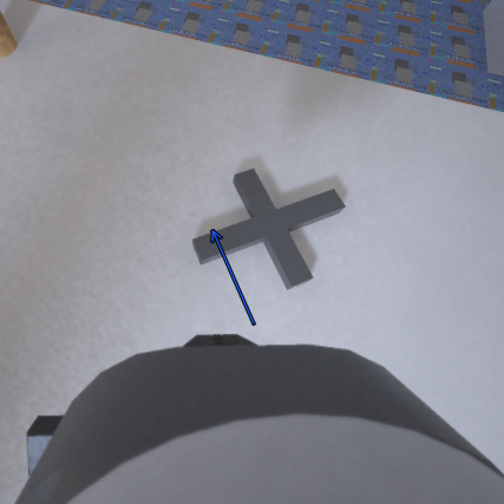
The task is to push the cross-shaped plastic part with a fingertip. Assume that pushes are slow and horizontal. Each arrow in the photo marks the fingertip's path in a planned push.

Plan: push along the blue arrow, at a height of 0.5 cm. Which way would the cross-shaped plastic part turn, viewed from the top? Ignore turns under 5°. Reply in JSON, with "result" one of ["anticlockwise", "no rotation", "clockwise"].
{"result": "clockwise"}
